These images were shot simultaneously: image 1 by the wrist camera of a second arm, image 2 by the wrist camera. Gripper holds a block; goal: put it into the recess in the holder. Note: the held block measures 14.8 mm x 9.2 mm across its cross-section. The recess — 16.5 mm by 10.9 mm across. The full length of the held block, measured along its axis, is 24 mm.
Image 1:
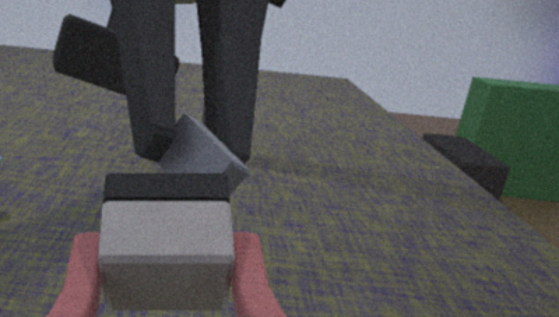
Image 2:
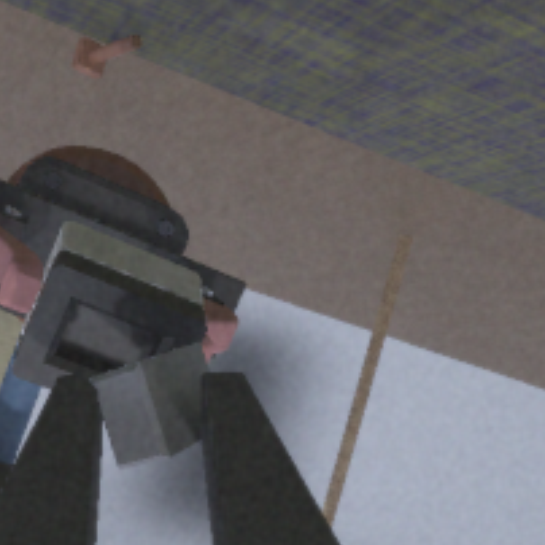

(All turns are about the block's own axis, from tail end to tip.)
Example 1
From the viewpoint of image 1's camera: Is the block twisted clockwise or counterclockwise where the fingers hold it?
clockwise
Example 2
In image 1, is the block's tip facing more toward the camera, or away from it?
toward
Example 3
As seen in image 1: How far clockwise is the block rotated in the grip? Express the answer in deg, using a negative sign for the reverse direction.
18
